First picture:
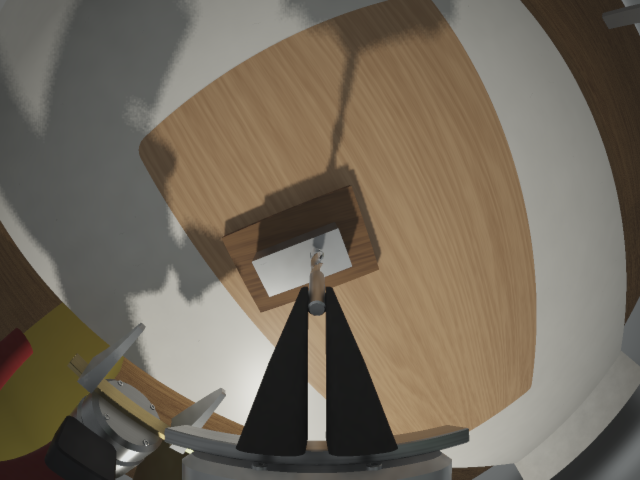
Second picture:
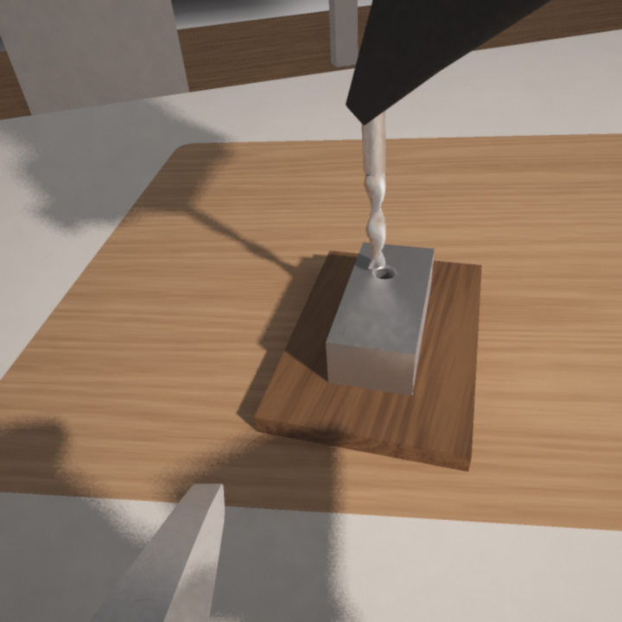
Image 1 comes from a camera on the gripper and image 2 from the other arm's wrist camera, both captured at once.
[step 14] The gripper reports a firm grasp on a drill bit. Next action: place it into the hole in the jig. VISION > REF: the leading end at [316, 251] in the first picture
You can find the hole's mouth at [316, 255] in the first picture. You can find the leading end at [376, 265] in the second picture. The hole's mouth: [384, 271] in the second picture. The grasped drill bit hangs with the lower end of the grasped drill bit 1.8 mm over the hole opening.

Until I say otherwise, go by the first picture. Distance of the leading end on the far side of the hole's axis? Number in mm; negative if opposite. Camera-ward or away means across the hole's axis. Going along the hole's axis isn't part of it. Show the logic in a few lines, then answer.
The first picture: leading end at [316, 251], hole at [316, 255]
The second picture: leading end at [376, 265], hole at [384, 271]
Let g be the gap along the axis, d the offset away from the first picture's camera, and s the offset to the right in the first picture
s ≈ 0.3 mm
In the first picture it looks -2.3 mm out along the axis: 0.35 g + 0.94 d = -2.3
In the second picture it looks 2.3 mm out along the axis: 0.82 g - 0.2 d + 0.54 s = 2.3
Solving: g = 1.8 mm, d = -3.1 mm
Final answer: -3.1
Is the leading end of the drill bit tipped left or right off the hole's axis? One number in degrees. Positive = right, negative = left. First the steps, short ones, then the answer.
Leading end at [316, 251]
50 mm back along its center line: [316, 289]
If it were straight, that would be at [323, 289]
The difference has a component of 6.4 px left
At about 2.31 px/mm, that's 6.4 / 2.31 = 2.8 mm
Its rear end leans asin(2.8 / 50) = 3° that way, so its leading end points right
Final answer: +3
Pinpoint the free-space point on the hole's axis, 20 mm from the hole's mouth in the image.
[319, 267]
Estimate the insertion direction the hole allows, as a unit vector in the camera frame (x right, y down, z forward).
[-0.06, -0.29, 0.95]
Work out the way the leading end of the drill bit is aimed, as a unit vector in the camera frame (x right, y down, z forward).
[0.00, -0.29, 0.96]
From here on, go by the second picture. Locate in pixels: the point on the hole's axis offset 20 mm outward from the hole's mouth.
[385, 222]
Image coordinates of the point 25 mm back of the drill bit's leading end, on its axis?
[375, 204]
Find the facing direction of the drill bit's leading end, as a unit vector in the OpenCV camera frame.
[0.10, 0.74, 0.66]
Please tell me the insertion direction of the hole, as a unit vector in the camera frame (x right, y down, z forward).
[0.06, 0.77, 0.63]
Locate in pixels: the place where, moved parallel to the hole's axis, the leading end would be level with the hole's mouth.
[376, 269]
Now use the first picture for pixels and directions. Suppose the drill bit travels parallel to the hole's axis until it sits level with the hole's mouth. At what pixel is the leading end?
[316, 250]
